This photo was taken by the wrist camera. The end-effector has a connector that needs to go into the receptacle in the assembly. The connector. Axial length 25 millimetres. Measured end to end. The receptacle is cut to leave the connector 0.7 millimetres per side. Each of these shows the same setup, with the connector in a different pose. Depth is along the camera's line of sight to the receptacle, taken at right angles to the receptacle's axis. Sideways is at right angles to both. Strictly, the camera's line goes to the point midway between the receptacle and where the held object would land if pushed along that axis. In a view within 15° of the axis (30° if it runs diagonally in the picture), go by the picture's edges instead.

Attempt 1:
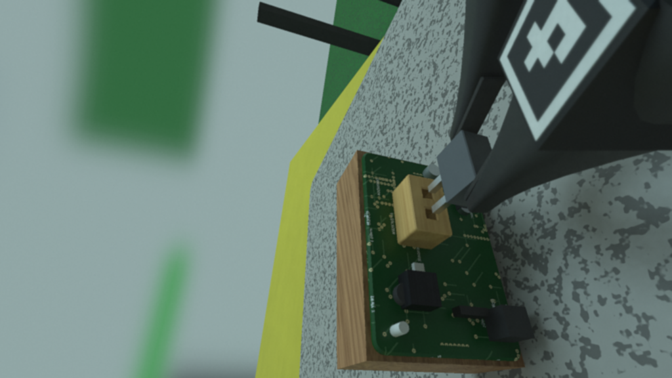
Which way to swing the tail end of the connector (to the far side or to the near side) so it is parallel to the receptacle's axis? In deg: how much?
0.0°
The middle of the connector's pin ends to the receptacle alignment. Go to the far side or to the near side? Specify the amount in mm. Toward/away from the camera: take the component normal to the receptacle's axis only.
0 mm
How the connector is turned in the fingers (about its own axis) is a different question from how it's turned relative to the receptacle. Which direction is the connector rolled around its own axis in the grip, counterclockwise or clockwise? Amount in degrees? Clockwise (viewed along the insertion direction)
0.0°
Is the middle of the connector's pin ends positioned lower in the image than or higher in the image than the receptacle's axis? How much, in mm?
0 mm
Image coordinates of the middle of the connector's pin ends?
[433, 200]
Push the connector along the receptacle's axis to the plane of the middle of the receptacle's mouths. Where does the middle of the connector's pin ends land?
[429, 203]

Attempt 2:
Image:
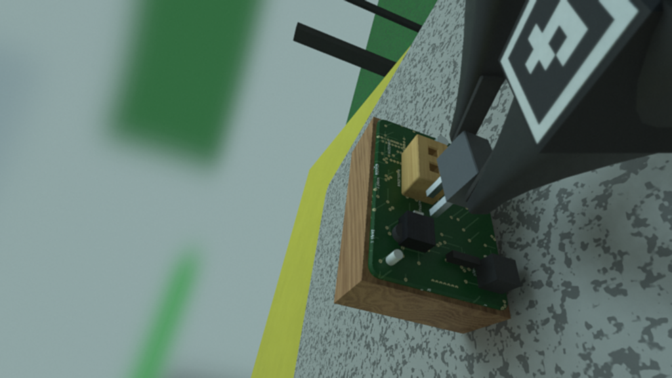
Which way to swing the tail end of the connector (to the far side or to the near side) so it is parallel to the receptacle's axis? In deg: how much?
Near side, 5.1°
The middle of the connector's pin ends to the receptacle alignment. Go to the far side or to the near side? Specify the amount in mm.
Far side, 19 mm
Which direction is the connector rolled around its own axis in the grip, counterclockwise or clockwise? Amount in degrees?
Clockwise, 4.5°
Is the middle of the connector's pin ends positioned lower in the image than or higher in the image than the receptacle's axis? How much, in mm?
Lower, 10 mm
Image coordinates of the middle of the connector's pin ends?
[431, 204]
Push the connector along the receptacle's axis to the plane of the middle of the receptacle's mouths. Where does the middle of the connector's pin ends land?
[430, 204]

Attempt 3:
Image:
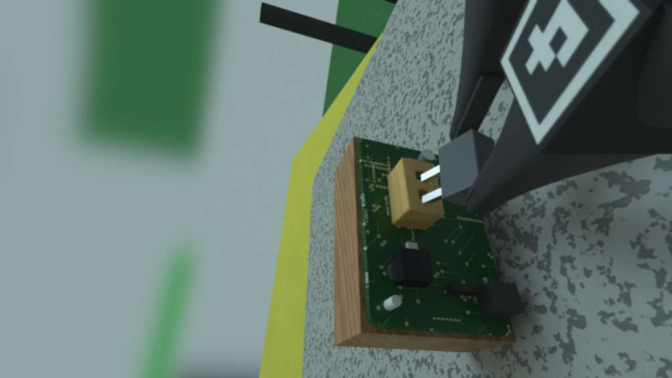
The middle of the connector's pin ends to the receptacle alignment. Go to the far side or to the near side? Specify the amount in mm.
Far side, 4 mm
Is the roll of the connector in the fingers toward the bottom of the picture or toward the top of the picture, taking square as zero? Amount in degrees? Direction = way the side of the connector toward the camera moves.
Down, 1.0°
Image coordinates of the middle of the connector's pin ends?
[424, 189]
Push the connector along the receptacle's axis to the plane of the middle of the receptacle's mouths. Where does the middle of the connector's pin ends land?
[420, 194]

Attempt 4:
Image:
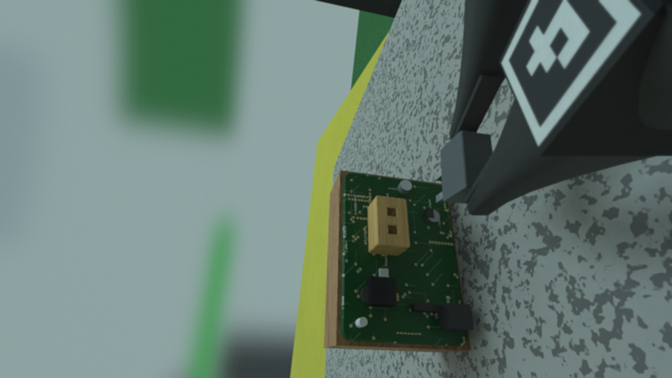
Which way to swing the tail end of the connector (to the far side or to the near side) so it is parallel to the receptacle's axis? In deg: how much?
Far side, 8.3°
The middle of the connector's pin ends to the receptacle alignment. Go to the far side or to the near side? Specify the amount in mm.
Near side, 4 mm
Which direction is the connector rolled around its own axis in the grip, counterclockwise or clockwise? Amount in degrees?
Clockwise, 0.8°
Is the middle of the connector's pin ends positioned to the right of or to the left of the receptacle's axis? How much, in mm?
Right, 4 mm
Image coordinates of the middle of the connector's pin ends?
[438, 188]
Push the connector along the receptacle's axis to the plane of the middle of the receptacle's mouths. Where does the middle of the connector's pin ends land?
[405, 220]

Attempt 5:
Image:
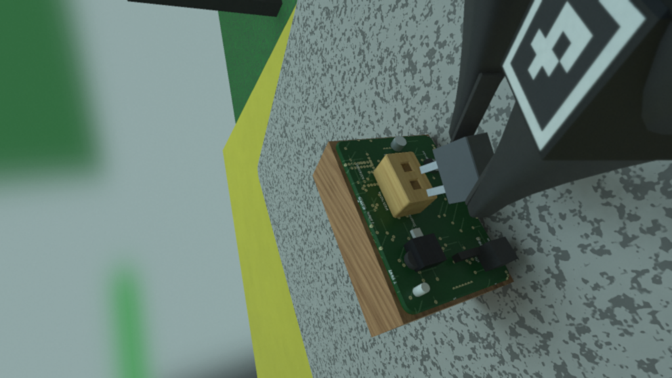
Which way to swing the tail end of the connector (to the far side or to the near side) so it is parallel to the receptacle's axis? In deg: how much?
Far side, 10.7°
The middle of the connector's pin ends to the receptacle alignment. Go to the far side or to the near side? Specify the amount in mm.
Far side, 8 mm
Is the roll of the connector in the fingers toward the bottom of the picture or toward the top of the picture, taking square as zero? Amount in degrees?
Down, 27.6°
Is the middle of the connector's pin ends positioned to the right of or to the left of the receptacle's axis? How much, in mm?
Right, 5 mm
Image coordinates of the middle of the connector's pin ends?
[426, 181]
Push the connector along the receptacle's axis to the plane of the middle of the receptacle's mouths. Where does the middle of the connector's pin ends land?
[411, 195]

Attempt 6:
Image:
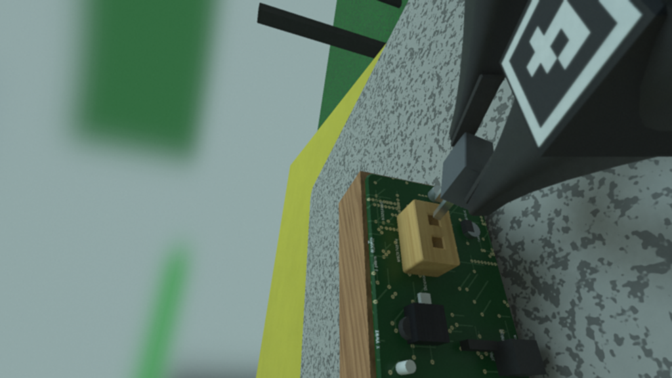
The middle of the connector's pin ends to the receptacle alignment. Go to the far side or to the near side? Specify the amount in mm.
Near side, 4 mm
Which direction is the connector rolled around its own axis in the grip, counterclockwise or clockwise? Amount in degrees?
Clockwise, 18.8°
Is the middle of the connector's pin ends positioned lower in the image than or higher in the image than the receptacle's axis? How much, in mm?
Higher, 5 mm
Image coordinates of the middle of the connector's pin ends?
[437, 207]
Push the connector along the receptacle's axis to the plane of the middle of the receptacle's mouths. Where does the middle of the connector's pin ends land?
[431, 212]

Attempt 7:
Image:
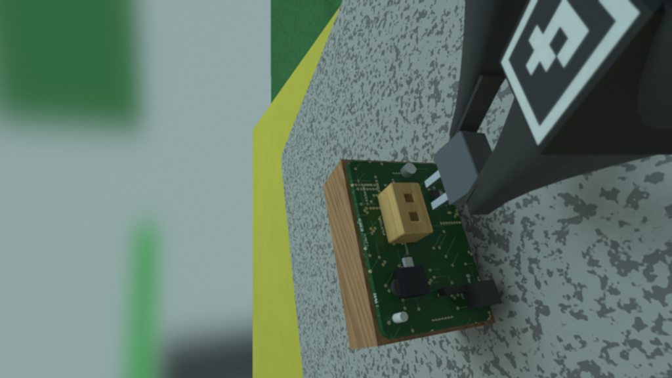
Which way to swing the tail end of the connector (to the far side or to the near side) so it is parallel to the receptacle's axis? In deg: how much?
0.0°
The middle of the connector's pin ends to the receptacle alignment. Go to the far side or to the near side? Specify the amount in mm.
Far side, 7 mm
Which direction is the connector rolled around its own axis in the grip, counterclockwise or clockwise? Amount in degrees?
Counterclockwise, 11.3°
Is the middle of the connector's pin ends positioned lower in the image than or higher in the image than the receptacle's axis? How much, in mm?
Lower, 1 mm
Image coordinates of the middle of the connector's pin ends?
[431, 195]
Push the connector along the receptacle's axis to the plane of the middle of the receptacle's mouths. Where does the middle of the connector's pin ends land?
[402, 216]

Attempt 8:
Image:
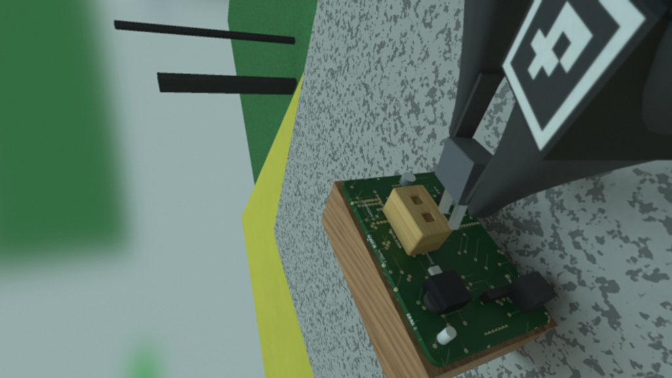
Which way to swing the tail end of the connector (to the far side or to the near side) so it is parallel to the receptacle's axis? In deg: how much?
Near side, 6.9°
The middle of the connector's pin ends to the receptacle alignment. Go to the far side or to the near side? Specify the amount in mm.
Far side, 6 mm
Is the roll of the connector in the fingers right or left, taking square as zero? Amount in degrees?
Right, 3.7°
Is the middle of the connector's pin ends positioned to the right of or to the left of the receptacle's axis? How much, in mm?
Right, 9 mm
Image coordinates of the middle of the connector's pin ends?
[447, 219]
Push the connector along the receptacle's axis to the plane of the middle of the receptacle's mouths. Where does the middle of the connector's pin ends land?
[437, 231]
